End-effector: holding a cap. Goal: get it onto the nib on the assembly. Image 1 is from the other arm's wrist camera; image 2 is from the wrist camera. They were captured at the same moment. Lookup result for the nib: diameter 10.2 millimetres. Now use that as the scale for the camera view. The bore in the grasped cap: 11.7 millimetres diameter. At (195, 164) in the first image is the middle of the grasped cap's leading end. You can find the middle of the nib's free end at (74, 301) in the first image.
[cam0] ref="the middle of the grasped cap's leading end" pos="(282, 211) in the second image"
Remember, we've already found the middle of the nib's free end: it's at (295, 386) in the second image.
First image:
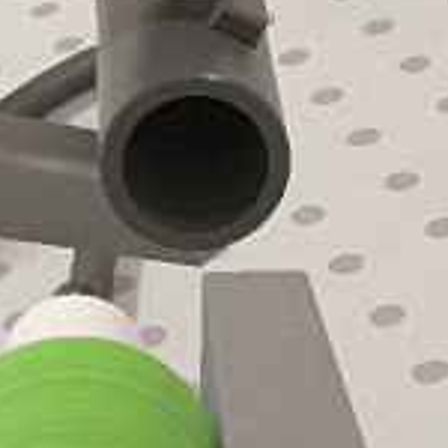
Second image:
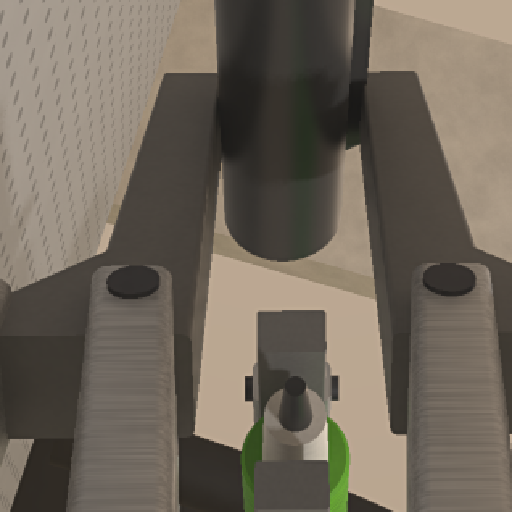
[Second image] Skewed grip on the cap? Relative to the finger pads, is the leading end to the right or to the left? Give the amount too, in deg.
left, 1 degree

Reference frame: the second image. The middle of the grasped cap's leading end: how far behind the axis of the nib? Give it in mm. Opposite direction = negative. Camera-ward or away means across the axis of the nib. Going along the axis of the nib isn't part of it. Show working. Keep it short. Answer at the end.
The second image: leading end at (282, 211), nib at (295, 386)
The first image: leading end at (195, 164), nib at (74, 301)
Let g be the gap along the axis, d the offset away from the second image's camera, and s the offset to the right in the second image
s ≈ -1.5 mm
In the second image it looks 21.7 mm out along the axis: 0.44 g + 0.9 d + 0.01 s = 21.7
In the first image it looks 9.6 mm across the axis (right is positive): 1.0 d = 9.6
Solving: g = 29.7 mm, d = 9.6 mm
Answer: 9.6

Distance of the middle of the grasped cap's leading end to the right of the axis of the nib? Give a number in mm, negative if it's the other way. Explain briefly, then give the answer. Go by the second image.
Leading end at (282, 211), nib at (295, 386)
Gap along the axis ≈ 29.6 mm
Pushed straight on, it lands at (284, 325)
Its miss has a component of 10.6 px to the left
Scale that way ≈ 7.0 px/mm
Offset = 10.6 / 7.0 = 1.5 mm
Answer: -1.5
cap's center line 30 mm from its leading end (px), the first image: (181, 40)
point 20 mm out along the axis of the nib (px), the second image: (295, 315)
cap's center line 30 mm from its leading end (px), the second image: (284, 63)
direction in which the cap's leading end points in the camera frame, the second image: [-0.02, 0.66, 0.75]
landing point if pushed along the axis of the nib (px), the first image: (215, 321)

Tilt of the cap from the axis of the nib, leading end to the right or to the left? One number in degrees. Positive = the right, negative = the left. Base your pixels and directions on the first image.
0

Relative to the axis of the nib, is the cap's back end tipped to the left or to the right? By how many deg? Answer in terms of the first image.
0 degrees
